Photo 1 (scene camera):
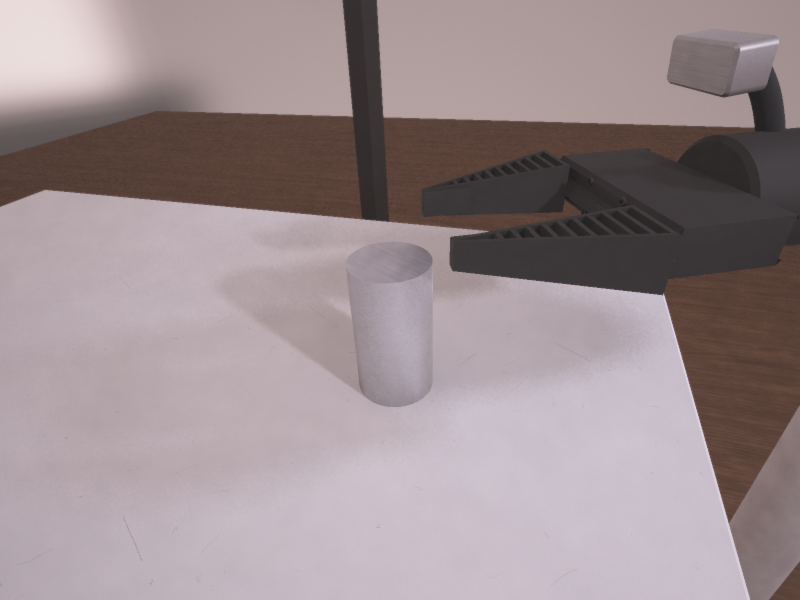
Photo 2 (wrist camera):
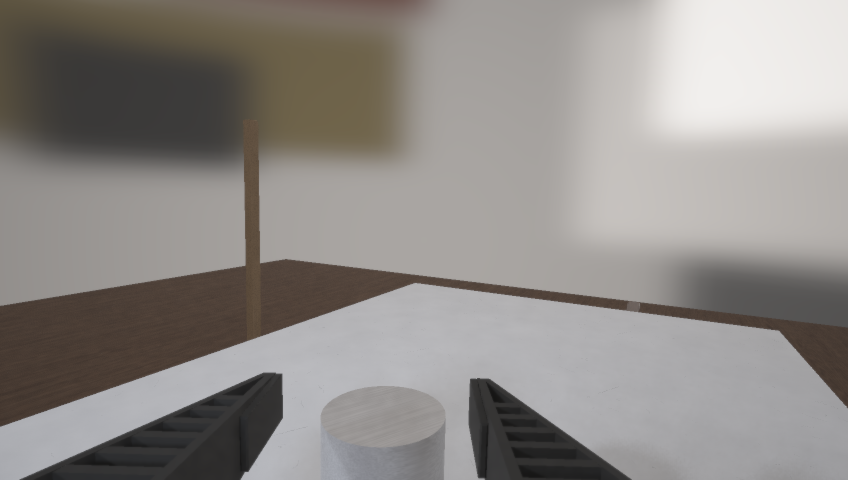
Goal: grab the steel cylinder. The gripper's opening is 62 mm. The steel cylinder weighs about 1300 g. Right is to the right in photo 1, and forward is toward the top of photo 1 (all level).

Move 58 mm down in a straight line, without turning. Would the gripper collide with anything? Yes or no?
No
